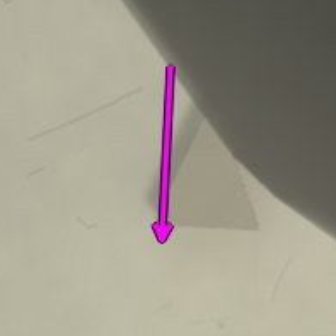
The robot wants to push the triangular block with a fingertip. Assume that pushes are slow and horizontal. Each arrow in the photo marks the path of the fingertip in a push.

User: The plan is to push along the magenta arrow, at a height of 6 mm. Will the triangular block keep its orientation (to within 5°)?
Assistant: No
